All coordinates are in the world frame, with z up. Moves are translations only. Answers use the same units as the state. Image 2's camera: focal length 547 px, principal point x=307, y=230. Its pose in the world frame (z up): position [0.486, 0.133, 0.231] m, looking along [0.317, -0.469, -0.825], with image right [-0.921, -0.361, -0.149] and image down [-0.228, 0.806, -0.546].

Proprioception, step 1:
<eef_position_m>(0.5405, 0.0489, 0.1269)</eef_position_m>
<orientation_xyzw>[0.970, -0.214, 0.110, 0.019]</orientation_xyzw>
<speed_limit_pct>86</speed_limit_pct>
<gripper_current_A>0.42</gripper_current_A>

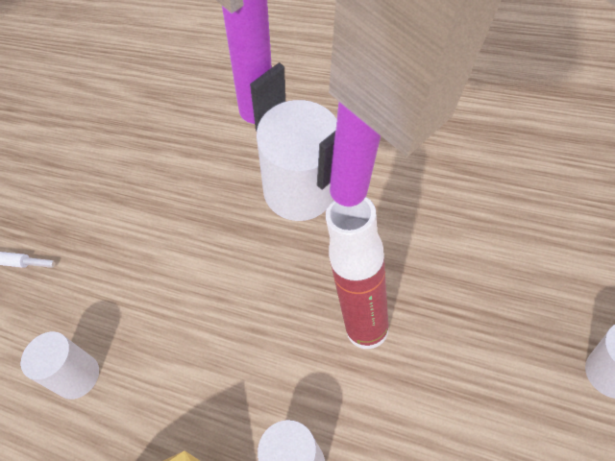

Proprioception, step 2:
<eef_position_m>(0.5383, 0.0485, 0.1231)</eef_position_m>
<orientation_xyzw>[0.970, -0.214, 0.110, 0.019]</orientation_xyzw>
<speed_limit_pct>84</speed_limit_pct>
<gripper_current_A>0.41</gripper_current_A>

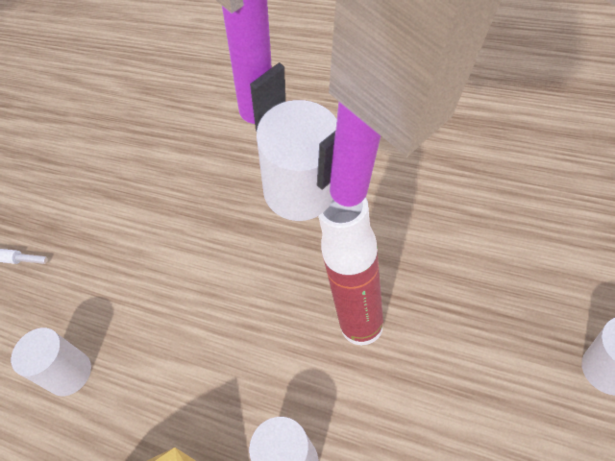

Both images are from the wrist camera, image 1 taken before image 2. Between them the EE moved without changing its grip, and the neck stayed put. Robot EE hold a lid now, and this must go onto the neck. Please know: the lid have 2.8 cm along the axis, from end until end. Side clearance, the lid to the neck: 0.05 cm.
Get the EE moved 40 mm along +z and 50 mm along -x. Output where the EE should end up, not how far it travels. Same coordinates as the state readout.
(0.4883, 0.0485, 0.1631)
